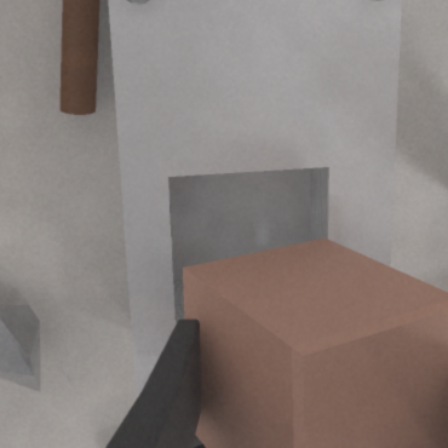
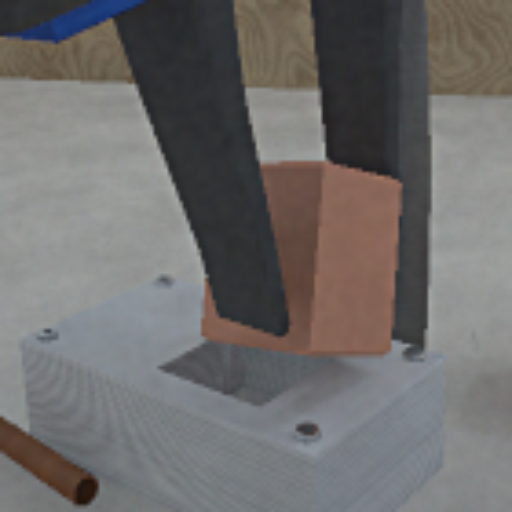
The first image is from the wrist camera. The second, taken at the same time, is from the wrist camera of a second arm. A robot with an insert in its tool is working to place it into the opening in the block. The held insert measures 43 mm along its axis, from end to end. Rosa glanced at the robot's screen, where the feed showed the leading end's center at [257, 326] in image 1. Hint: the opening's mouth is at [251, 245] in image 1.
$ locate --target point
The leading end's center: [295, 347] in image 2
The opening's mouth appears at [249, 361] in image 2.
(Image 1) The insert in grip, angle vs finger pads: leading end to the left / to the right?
Left

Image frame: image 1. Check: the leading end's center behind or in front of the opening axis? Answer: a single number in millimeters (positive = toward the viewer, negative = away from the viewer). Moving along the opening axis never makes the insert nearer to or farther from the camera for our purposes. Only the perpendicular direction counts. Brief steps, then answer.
Image 1: leading end at [257, 326], opening at [251, 245]
Image 2: leading end at [295, 347], opening at [249, 361]
Let g be the gap along the axis, d the offset away from image 1's camera, and s the offset to the right in image 1
s ≈ -2.8 mm
In image 1 it looks 16.3 mm out along the axis: 0.45 g + 0.89 d + 0.02 s = 16.3
In image 2 it looks 2.7 mm out along the axis: 0.9 g - 0.21 d + 0.39 s = 2.7
Solving: g = 7.6 mm, d = 14.5 mm
Answer: -14.5

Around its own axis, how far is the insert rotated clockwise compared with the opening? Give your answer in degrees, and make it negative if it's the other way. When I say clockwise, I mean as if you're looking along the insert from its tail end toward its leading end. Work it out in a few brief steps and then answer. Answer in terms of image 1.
Across its leading end, its midline runs from [255, 255] to [259, 394]
Matched to the opening, that would run from [253, 256] to [261, 393]
So it's rolled about 2° clockwise
Answer: 2

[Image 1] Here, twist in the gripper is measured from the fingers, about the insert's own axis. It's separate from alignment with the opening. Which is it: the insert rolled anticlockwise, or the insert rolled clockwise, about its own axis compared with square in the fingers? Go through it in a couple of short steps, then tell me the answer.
Across its leading end, its midline runs from [255, 255] to [259, 394]
Square in the fingers, that would run from [257, 255] to [257, 395]
So it's rolled about 2° anticlockwise
Answer: Anticlockwise

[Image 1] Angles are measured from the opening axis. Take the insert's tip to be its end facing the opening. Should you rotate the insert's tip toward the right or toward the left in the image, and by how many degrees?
Toward the right, 22°

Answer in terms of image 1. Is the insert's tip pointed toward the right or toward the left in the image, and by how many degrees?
Toward the left, 22°

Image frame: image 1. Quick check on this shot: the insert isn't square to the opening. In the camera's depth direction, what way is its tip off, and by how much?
Away from the camera, 4°

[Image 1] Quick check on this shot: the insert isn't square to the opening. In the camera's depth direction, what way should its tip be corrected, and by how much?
Toward the camera, 4°
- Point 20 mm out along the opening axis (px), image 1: [264, 292]
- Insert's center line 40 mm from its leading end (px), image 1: [374, 412]
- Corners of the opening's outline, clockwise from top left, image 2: [156, 368], [240, 322], [341, 354], [260, 407]
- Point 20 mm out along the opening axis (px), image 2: [246, 287]
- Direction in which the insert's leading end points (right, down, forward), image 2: [-0.09, 0.99, -0.13]
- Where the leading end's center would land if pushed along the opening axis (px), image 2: [296, 377]
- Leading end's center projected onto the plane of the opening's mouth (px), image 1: [252, 306]
